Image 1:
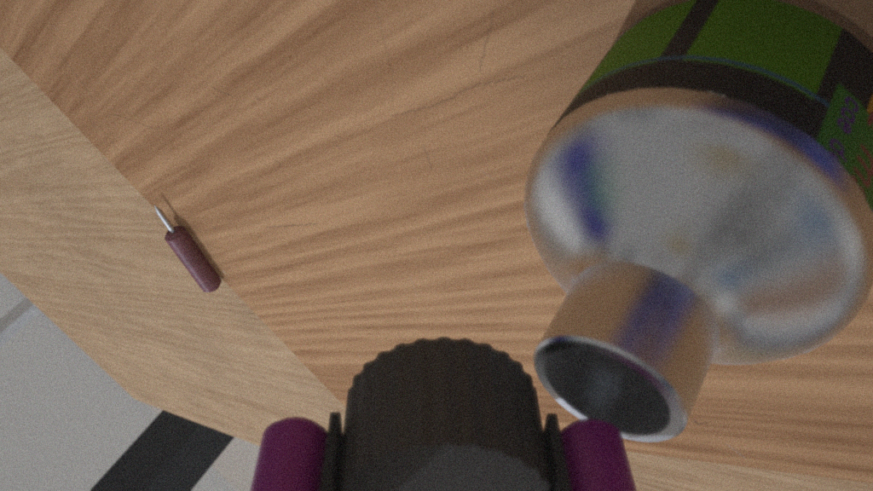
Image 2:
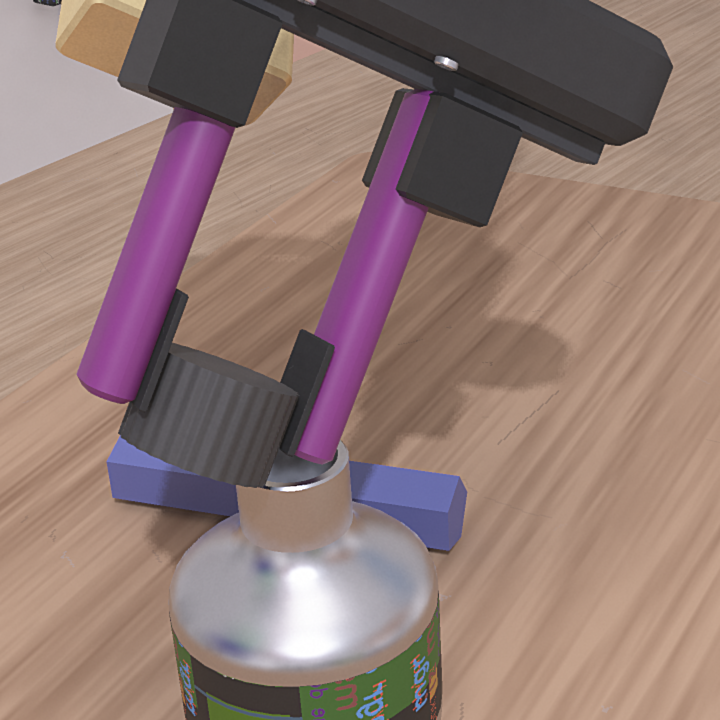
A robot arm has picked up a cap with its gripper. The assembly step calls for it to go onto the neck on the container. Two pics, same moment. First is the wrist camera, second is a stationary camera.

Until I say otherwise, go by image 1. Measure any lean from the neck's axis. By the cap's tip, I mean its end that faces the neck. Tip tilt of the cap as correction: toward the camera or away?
As correction, the tip should be tilted 21° toward the camera.
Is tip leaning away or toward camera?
away
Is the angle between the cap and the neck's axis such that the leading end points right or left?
Left
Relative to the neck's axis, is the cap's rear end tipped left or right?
Right
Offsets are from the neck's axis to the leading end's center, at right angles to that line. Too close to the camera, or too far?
Too far.
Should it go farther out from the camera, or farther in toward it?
Farther in toward the camera, 12.6 mm.
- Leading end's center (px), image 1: (442, 404)
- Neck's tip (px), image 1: (604, 393)
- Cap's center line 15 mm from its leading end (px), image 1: (444, 479)
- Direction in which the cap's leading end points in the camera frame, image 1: [-0.01, -0.61, 0.79]
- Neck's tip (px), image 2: (290, 456)
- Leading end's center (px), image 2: (192, 457)
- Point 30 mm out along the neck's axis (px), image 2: (280, 340)
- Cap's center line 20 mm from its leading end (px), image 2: (224, 370)
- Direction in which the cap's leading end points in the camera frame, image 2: [-0.36, 0.93, 0.07]
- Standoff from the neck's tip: 1.15 cm
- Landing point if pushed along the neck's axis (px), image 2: (198, 502)
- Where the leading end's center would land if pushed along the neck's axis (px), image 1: (473, 355)
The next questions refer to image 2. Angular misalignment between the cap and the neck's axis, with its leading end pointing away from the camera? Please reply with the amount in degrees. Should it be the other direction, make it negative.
-22
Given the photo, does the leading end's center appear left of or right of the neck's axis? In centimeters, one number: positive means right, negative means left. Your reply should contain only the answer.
-2.16
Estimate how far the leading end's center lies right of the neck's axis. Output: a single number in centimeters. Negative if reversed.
-2.16
